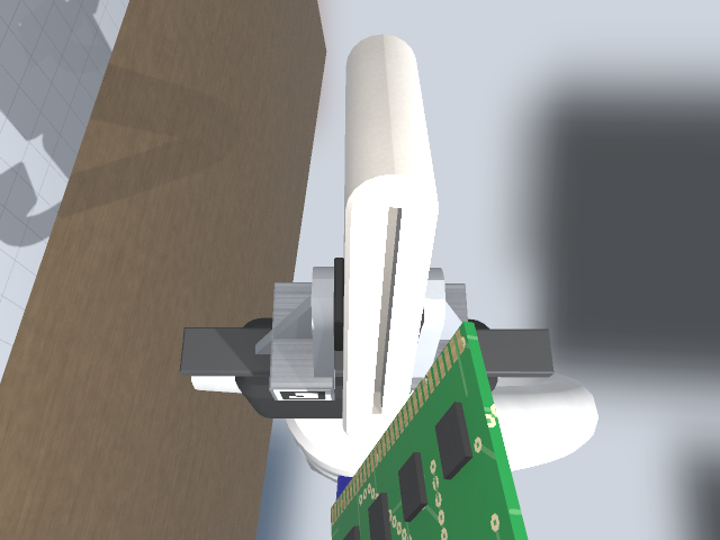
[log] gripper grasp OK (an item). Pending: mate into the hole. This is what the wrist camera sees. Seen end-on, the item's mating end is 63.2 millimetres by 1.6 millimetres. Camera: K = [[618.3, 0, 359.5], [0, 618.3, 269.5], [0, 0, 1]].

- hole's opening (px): (384, 330)
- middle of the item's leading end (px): (387, 433)
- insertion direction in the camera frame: [-0.01, -0.73, 0.69]
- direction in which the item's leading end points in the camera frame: [-0.07, -0.73, 0.68]
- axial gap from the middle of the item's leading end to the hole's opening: 22.6 mm
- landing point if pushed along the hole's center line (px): (382, 328)
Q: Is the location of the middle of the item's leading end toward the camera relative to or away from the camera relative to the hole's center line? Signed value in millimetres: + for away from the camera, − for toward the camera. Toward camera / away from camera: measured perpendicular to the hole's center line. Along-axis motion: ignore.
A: -0.7
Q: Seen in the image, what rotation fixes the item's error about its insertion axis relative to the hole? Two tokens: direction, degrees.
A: anticlockwise 17
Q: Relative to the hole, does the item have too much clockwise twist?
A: Yes.
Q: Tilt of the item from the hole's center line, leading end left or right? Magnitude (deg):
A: left, 3 deg
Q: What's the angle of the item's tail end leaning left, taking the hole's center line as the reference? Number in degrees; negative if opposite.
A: -3
